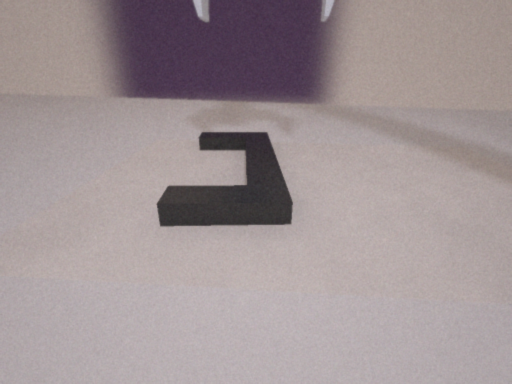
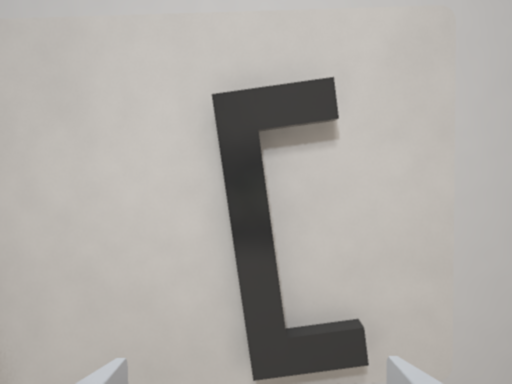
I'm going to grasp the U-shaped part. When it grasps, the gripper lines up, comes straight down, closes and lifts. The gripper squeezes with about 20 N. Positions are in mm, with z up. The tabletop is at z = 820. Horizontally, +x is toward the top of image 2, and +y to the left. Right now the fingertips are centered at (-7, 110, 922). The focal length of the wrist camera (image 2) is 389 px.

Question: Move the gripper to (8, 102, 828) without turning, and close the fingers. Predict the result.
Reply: It's held firmly, and lifts cleanly.
